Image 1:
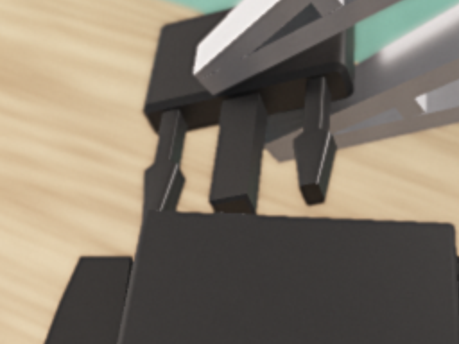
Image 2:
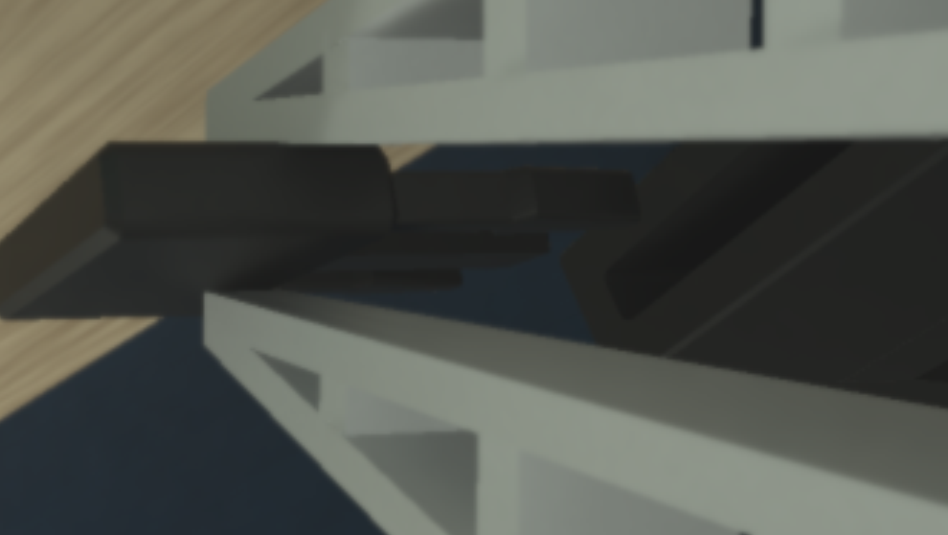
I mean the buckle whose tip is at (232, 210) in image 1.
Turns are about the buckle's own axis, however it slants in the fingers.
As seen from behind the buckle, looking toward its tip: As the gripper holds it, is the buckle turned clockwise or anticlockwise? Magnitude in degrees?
anticlockwise, 18°
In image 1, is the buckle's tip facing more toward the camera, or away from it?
toward
